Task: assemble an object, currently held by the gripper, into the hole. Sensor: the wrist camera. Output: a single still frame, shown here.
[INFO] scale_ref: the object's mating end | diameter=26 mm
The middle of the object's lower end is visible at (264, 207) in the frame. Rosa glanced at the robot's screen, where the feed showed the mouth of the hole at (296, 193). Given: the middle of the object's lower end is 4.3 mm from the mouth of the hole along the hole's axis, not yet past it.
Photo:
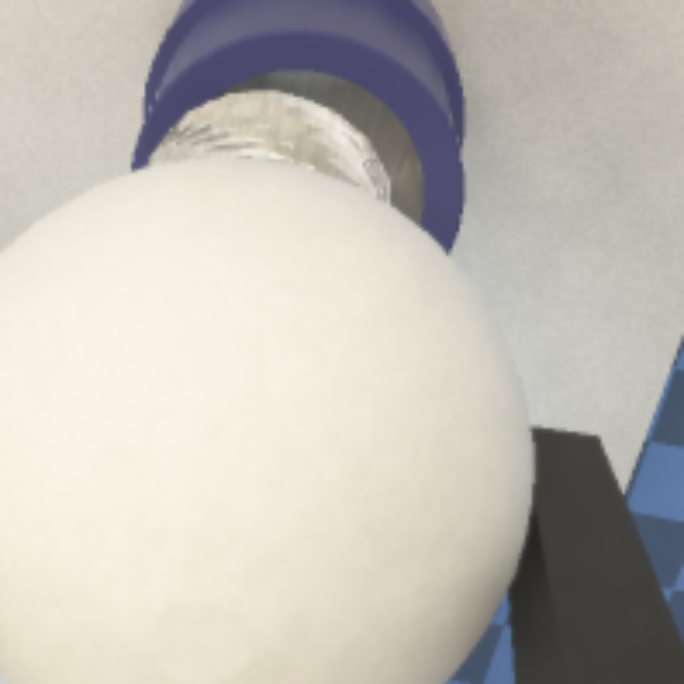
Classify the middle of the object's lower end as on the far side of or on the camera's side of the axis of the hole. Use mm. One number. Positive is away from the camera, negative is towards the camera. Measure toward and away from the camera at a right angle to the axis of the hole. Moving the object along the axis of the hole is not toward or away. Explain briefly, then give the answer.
Leading end at (264, 207), hole at (296, 193)
Gap along the axis ≈ 4.3 mm
Pushed straight in, it lands at (266, 193)
Its miss has a component of 3.6 px away from the camera
Scale that way ≈ 9.1 px/mm
Offset = 3.6 / 9.1 = 0.4 mm
Answer: 0.4

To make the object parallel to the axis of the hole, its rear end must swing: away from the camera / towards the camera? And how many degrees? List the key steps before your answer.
Leading end at (264, 207)
50 mm back along its center line: (229, 442)
If it were straight, that would be at (230, 442)
The difference has a component of 0.4 px away from the camera
At about 12.27 px/mm, that's 0.4 / 12.27 = 0.0 mm
Its rear end leans asin(0.0 / 50) = 0° that way
Answer: 0 deg

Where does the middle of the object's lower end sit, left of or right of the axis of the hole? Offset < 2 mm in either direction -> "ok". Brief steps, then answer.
Leading end at (264, 207), hole at (296, 193)
Gap along the axis ≈ 4.3 mm
Pushed straight in, it lands at (266, 193)
Its miss has a component of 29.7 px left
Scale that way ≈ 9.64 px/mm
Offset = 29.7 / 9.64 = 3.1 mm
Answer: left
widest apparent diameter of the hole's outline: 254 px
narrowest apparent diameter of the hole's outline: 238 px
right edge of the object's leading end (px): (379, 221)
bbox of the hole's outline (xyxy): [170, 71, 422, 309]
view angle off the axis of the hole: 19 deg
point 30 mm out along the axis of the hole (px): (286, 307)
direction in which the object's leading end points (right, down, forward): [0.04, -0.41, 0.91]
